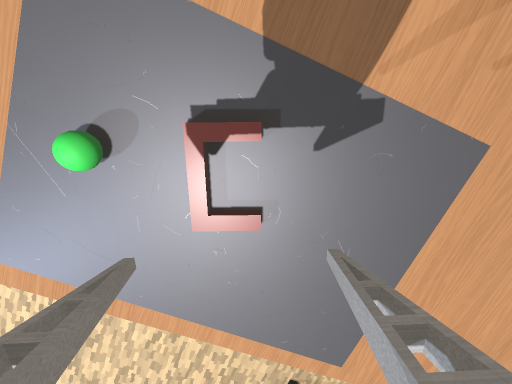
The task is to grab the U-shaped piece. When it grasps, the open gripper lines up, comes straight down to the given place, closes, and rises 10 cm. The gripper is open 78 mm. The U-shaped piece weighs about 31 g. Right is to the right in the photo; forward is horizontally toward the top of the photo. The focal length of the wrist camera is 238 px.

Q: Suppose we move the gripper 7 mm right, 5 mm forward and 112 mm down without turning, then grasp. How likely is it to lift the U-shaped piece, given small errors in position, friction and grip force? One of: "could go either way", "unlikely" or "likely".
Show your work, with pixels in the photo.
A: Open fingertips: [203, 182] and [294, 178]
Their height above the table: 5 mm
Way in: a finger hits the U-shaped piece at [201, 188].
Answer: unlikely

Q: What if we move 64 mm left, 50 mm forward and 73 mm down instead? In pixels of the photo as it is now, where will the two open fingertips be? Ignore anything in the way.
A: [74, 129] and [198, 124]

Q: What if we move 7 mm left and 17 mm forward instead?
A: [110, 224] and [312, 215]

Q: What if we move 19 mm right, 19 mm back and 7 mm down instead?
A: [190, 289] and [358, 281]

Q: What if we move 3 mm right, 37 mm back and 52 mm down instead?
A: [184, 266] and [301, 261]

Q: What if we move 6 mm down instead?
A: [141, 255] and [322, 247]

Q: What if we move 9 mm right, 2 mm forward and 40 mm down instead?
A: [184, 219] and [321, 213]

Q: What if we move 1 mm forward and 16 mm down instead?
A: [151, 241] and [316, 234]

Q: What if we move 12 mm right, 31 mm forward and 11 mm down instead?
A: [165, 181] and [352, 174]
